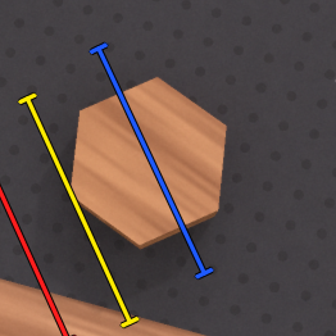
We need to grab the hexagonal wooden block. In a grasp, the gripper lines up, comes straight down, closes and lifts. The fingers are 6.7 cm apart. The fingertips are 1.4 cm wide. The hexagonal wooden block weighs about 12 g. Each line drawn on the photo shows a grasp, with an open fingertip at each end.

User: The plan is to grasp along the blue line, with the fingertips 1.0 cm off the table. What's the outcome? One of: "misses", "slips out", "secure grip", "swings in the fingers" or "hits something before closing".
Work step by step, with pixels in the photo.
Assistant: Open fingertips: (98, 48) and (204, 273)
Way in: clear.
The fingers overlap it by 0.5 cm from their tips.
Width at the pads: 3.8 cm
Once gripped, the pads press on it head-on.
Weight: about 12 g
Center of mass: (148, 164), 0.1 cm horizontally from the middle of where it's gripped
The pads can hold that.
Answer: secure grip
